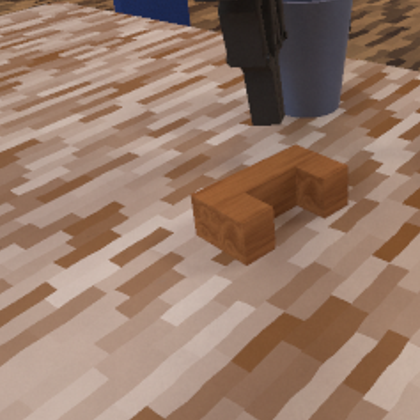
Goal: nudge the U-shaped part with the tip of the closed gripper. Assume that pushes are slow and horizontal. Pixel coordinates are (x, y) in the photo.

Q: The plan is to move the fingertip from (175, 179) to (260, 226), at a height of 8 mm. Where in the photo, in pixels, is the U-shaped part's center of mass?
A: (269, 197)

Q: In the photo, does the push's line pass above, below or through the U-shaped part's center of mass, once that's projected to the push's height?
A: Below it

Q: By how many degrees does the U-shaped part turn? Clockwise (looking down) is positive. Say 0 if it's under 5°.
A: -45
